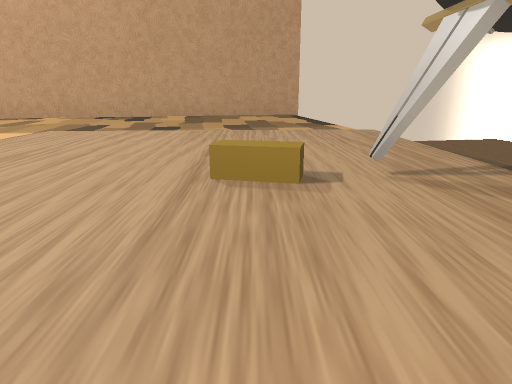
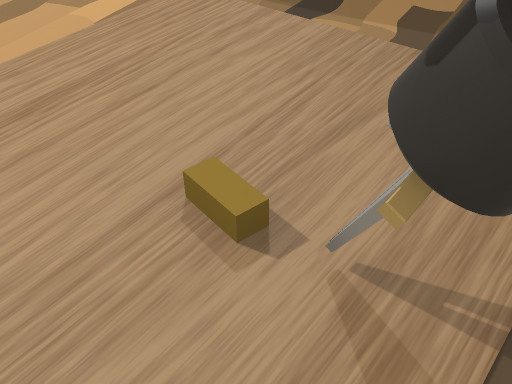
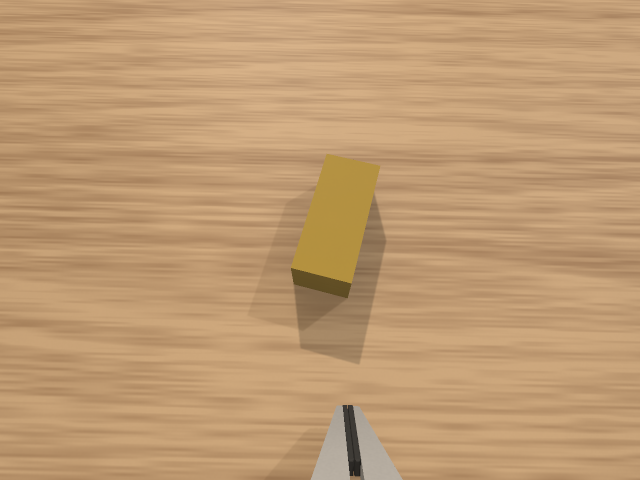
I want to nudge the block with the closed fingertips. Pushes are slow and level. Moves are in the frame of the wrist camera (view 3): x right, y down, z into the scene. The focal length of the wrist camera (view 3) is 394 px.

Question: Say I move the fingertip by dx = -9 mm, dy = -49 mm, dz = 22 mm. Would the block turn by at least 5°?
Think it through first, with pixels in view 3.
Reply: The push goes from (347, 411) to (320, 257).
In view 3, it goes mostly up.
The center of mass is at (337, 225).
The push's line passes left of the center of mass.
Pushing up, left of the center of mass, turns it clockwise.
Answer: Yes

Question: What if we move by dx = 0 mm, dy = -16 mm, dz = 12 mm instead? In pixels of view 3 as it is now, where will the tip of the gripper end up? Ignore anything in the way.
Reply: (345, 353)

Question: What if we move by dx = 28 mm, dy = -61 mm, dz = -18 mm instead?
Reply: (451, 222)

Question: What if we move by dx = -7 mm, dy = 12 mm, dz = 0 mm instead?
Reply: (326, 447)
